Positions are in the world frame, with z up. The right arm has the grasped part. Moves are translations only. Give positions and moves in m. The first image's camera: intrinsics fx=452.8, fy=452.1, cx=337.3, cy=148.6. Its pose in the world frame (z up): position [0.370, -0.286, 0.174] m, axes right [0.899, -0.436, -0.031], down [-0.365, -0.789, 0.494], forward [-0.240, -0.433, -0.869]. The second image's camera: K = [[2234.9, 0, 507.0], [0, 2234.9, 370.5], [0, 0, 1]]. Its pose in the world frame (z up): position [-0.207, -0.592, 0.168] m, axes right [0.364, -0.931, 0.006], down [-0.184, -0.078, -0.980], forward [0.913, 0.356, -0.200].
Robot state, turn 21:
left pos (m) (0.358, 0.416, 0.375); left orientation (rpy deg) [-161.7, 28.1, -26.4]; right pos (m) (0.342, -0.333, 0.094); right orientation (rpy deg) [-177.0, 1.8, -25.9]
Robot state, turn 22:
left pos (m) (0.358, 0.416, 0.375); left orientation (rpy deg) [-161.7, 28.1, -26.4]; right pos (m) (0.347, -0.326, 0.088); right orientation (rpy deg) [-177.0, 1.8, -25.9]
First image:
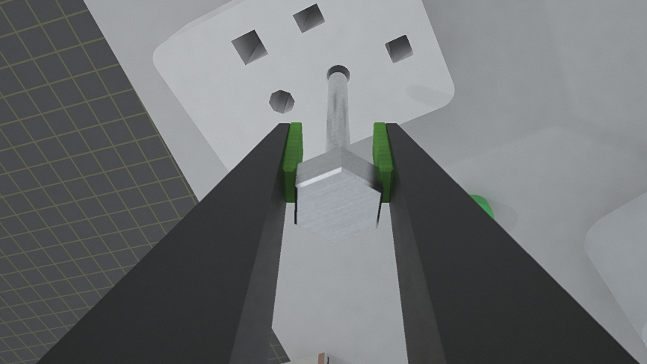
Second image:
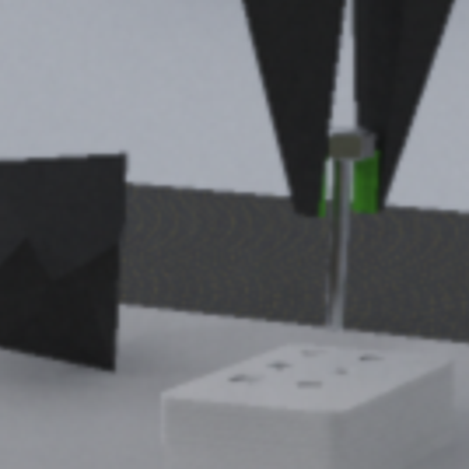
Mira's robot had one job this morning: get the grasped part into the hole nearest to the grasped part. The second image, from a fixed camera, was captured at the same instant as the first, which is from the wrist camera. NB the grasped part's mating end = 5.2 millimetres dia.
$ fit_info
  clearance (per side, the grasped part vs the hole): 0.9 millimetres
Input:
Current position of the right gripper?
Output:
(0.347, -0.326, 0.088)
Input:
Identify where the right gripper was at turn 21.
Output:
(0.342, -0.333, 0.094)
